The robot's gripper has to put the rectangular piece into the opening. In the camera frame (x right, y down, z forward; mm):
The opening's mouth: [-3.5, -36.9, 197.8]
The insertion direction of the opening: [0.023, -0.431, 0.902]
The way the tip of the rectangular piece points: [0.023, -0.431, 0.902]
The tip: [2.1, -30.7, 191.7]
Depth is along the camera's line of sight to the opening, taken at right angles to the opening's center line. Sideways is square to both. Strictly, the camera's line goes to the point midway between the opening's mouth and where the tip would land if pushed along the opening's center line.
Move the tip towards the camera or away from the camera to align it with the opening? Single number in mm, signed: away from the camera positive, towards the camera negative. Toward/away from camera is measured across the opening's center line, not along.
-2

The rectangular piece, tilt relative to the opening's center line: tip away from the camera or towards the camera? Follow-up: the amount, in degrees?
0°

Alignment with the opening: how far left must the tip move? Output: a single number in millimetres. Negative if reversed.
6
